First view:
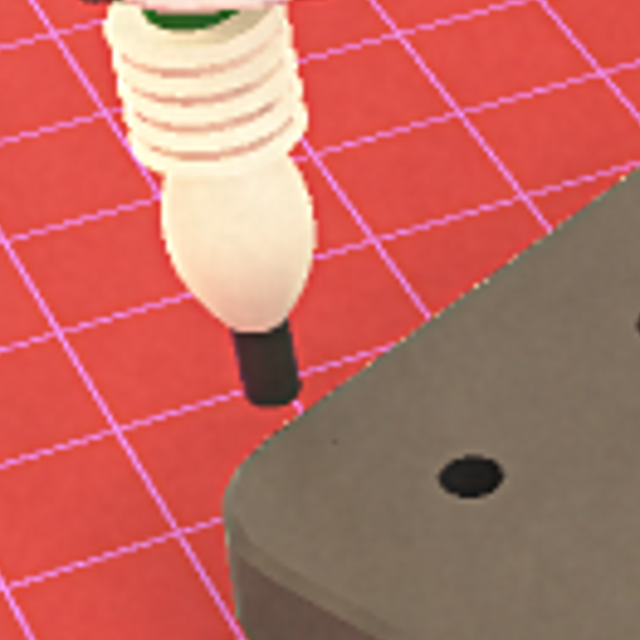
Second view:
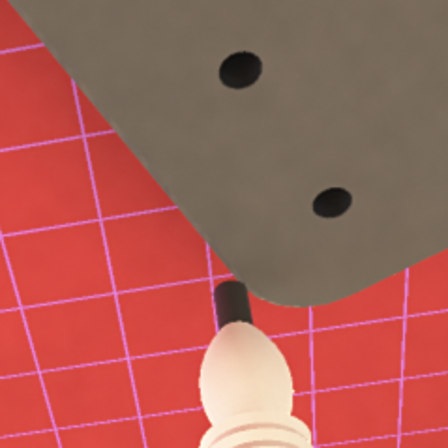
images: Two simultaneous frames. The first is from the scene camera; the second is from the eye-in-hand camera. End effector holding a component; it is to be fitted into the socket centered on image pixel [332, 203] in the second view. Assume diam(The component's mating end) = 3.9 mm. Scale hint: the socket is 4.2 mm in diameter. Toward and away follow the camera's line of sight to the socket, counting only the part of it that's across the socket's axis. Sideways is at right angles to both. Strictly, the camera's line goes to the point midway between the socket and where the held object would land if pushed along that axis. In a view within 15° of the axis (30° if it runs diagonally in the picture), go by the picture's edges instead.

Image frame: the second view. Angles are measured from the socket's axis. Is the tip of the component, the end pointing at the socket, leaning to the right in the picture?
Yes
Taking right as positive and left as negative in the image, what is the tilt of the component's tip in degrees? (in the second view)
2.8°
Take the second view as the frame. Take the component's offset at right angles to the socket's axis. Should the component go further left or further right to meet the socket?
right
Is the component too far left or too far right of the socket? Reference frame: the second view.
left
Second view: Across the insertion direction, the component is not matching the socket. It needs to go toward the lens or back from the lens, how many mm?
Toward the lens, 7 mm.
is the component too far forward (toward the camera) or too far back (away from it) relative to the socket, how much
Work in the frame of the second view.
too far back, 7 mm
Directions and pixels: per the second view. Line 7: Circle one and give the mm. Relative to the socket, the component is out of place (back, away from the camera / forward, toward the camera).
Back, away from the camera, 7 mm
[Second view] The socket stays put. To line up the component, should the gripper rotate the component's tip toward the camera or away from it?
Rotate the tip 2.9° away from the camera.
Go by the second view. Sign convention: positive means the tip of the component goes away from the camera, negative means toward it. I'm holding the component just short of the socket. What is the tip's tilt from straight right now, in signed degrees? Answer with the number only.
-2.9
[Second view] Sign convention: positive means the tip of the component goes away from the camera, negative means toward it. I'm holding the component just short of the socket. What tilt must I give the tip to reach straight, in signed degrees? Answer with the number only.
2.9
